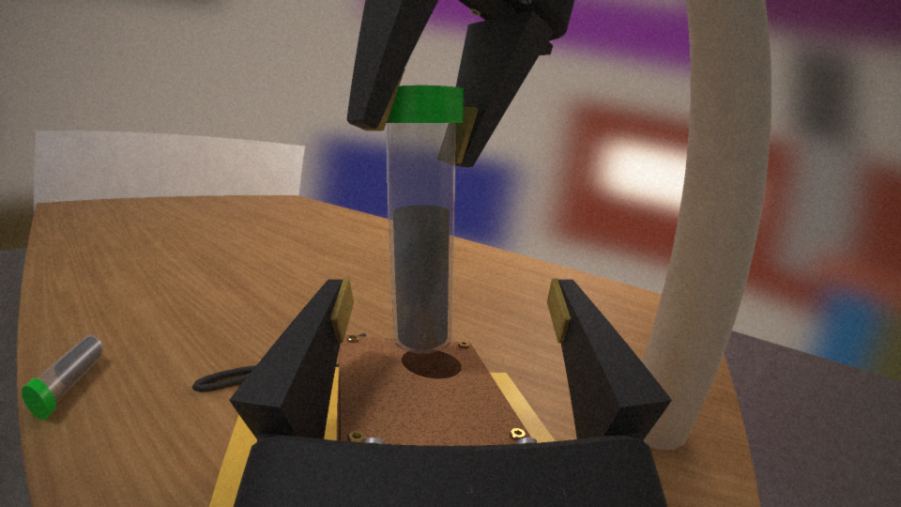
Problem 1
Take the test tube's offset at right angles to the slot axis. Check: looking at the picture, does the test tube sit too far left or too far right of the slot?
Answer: Too far left

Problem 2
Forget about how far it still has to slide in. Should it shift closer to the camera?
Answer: Yes

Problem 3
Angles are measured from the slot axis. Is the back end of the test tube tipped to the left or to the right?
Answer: left

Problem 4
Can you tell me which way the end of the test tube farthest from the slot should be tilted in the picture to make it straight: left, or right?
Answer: Right

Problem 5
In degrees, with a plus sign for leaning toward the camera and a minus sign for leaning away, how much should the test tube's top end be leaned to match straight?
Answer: -7.3°

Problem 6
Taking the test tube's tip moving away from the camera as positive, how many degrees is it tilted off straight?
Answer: 7.3°

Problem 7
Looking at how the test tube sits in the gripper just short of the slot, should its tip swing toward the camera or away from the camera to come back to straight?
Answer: Its tip should swing 7.3° toward the camera.
